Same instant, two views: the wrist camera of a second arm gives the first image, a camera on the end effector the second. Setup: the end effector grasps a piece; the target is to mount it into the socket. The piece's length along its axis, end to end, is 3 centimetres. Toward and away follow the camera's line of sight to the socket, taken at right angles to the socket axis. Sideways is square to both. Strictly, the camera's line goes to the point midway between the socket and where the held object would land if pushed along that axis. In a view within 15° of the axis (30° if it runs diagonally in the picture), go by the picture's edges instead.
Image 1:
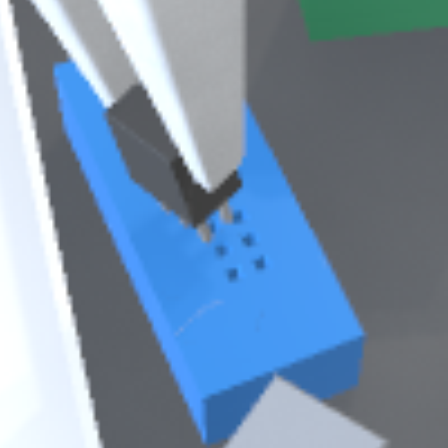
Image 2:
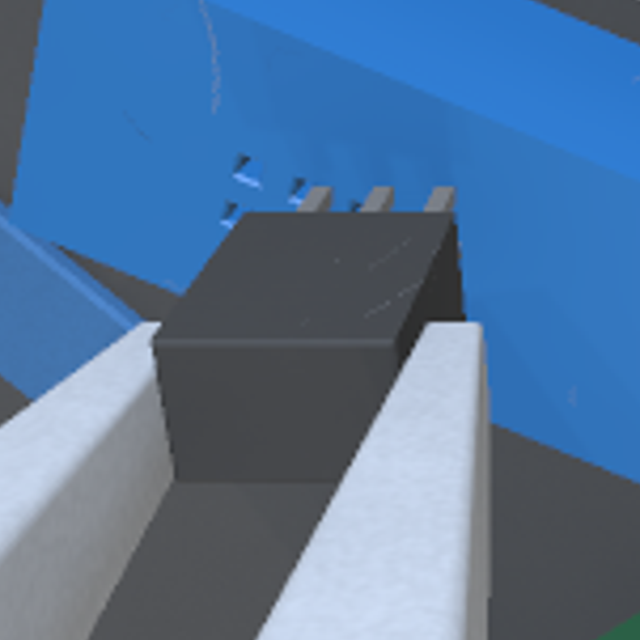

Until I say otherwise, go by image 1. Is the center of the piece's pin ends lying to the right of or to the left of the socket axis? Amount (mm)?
6.5 mm left
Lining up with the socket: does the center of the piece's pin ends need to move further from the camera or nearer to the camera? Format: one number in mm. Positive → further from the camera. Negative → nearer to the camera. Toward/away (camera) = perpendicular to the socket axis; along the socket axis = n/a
-5.7
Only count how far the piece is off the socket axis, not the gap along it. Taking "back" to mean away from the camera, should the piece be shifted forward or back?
forward
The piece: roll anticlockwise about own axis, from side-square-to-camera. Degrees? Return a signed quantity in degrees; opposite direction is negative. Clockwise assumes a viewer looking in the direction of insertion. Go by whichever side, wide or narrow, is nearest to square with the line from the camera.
27
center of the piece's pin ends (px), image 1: [197, 213]
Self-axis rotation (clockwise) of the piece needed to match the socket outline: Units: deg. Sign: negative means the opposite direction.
22
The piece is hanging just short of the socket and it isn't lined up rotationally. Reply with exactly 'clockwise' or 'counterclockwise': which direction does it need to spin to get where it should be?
clockwise
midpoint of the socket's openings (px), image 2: [299, 217]
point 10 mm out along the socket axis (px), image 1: [236, 215]
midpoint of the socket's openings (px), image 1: [236, 244]
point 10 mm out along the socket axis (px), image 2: [245, 280]
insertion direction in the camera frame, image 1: [-0.04, 0.41, 0.91]
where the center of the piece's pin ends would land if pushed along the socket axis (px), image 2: [393, 214]
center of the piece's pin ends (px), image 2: [387, 221]
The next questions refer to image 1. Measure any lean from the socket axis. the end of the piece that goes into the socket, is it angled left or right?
right
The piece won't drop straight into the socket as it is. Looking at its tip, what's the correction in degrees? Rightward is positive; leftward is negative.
-9°
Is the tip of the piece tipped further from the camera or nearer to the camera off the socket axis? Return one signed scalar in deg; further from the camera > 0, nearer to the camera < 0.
-3
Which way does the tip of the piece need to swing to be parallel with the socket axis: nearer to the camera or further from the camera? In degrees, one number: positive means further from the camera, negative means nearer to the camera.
3
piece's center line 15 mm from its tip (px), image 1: [179, 165]
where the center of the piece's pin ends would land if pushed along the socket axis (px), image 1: [198, 217]
